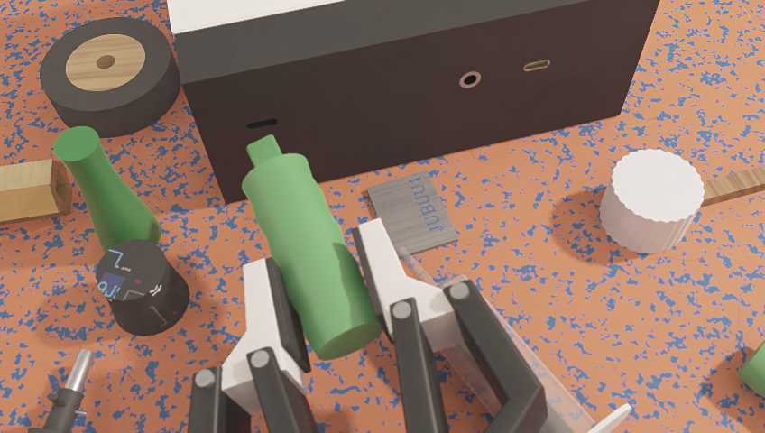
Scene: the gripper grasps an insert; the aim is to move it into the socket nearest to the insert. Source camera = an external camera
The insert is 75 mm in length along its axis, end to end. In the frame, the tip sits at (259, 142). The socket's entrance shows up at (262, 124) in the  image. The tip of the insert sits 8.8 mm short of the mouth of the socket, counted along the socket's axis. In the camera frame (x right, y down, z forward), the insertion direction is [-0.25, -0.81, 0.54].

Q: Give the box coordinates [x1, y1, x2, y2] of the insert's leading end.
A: [246, 134, 272, 149]

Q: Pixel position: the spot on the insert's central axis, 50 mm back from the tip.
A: (316, 266)

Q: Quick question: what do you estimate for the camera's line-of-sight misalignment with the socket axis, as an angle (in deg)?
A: 48°

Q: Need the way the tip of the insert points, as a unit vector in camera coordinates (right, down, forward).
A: [-0.41, -0.76, 0.50]

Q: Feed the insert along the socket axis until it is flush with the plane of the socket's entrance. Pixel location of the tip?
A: (255, 122)

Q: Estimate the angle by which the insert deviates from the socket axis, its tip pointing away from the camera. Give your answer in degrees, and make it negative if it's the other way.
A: 0

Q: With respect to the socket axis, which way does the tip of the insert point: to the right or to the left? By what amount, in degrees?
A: Left, 10°

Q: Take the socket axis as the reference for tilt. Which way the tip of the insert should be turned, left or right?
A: It should be turned to the right.

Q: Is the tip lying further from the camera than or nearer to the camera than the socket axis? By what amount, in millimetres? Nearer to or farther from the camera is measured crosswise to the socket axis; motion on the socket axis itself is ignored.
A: Nearer, 2 mm

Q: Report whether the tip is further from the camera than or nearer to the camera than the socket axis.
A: Nearer

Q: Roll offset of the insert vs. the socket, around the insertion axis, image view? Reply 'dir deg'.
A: ccw 10

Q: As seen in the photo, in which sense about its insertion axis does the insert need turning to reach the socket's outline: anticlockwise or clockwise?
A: clockwise
